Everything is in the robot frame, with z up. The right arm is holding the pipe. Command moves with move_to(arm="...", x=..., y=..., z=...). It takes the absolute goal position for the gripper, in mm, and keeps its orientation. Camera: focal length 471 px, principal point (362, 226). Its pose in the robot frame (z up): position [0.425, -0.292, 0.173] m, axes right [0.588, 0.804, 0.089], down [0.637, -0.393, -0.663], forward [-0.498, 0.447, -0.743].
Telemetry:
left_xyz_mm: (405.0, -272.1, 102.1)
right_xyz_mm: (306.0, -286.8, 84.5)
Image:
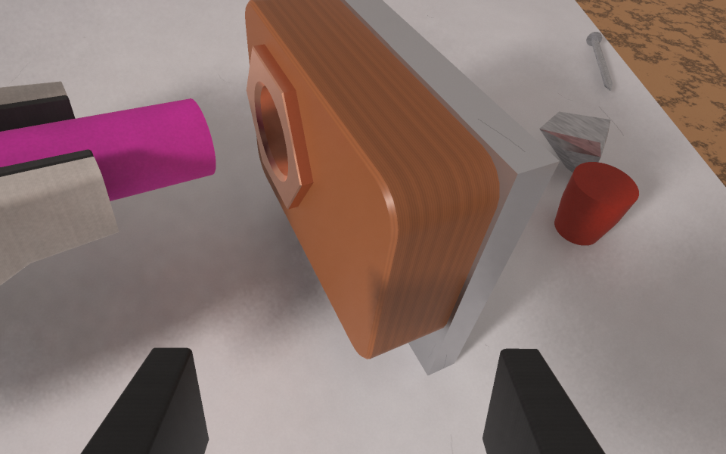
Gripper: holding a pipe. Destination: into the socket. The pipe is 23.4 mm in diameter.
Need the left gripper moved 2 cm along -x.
move_to(arm="left", x=385.0, y=-272.1, z=102.1)
